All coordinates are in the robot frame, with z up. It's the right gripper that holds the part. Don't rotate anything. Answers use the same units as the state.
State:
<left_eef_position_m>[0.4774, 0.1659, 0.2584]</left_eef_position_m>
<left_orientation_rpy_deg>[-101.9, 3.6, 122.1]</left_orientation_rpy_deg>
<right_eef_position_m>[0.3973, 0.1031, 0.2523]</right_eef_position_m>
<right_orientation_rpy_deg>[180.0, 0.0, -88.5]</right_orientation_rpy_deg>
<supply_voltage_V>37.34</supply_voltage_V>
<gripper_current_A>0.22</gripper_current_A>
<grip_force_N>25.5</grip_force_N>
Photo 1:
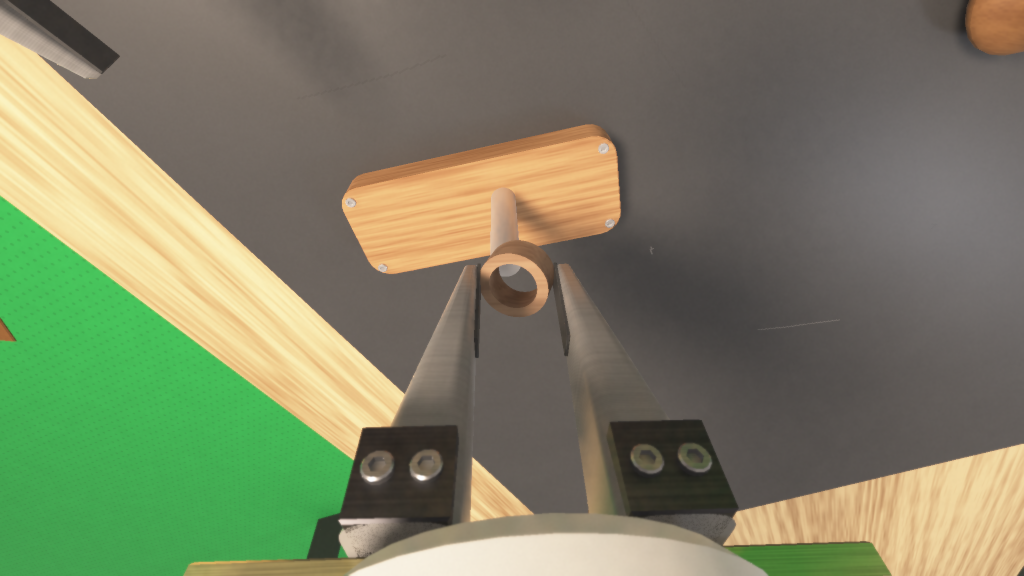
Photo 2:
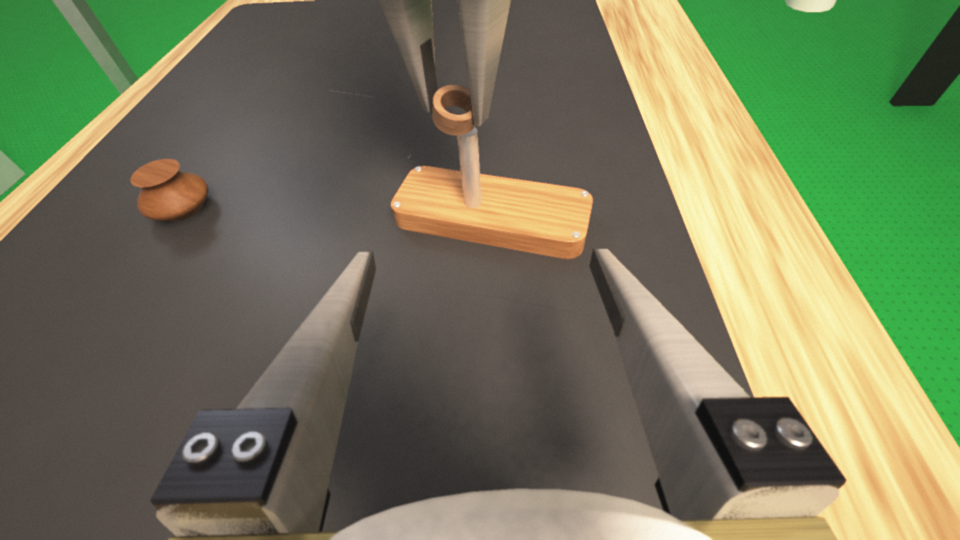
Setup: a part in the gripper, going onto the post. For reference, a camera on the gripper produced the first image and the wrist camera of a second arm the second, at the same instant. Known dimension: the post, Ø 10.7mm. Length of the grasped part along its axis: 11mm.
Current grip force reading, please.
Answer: 25.5 N

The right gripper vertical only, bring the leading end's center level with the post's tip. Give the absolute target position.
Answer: [0.3973, 0.1031, 0.2444]

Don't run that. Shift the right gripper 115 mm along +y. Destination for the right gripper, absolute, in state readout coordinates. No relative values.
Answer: [0.3973, 0.2181, 0.2523]
